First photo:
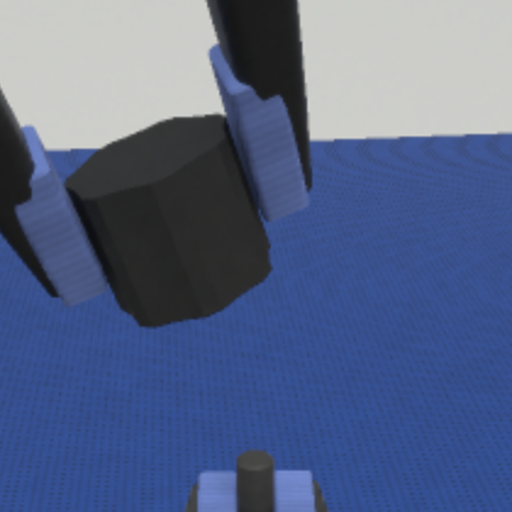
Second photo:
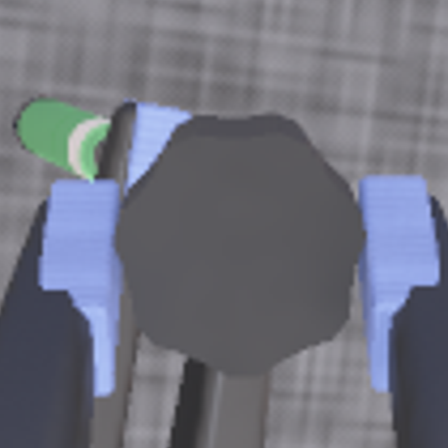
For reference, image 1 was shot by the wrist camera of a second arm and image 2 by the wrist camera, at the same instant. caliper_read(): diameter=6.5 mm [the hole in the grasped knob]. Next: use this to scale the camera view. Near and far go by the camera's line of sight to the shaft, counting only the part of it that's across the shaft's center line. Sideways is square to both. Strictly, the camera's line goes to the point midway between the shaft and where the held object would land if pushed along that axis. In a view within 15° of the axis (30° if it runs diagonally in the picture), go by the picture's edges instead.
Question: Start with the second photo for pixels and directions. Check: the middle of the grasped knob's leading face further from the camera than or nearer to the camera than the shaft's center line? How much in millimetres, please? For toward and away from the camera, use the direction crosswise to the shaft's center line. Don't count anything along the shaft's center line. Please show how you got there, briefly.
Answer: The second photo: leading end at (240, 221), shaft at (222, 203)
The first photo: leading end at (198, 282), shaft at (254, 457)
Let g be the gap along the axis, d the offset away from the second photo's camera, and s the offset downward in the second photo
s ≈ 1.0 mm
In the second photo it looks 2.5 mm out along the axis: 0.33 g + 0.94 d - 0.01 s = 2.5
In the first photo it looks 26.0 mm out along the axis: 0.85 g - 0.13 d - 0.5 s = 26.0
Solving: g = 30.0 mm, d = -7.9 mm
Answer: nearer, 7.9 mm
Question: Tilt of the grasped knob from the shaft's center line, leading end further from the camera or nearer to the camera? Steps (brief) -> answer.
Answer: Leading end at (240, 221)
20 mm back along its center line: (240, 254)
If it were straight, that would be at (304, 250)
The difference has a component of 53.2 px nearer to the camera
At about 9.7 px/mm, that's 53.2 / 9.7 = 5.5 mm
Its rear end leans asin(5.5 / 20) = 16° that way, so its leading end points further from the camera
Answer: further
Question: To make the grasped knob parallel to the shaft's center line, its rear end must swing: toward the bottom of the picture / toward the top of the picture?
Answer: up
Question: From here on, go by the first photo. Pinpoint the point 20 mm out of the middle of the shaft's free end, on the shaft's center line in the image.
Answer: (252, 345)
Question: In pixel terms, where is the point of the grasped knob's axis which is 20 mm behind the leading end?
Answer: (146, 154)
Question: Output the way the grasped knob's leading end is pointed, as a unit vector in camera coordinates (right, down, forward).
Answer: [0.32, 0.73, 0.60]
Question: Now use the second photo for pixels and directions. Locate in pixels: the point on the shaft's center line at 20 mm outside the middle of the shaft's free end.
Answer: (275, 226)
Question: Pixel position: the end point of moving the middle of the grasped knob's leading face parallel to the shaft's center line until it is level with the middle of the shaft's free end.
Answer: (163, 186)
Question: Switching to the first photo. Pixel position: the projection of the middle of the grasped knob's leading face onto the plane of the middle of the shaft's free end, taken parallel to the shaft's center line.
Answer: (207, 455)
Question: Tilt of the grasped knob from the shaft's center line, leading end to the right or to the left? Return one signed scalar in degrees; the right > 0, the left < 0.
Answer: 18
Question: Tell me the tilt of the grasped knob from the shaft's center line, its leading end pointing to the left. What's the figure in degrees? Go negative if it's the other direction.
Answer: -18
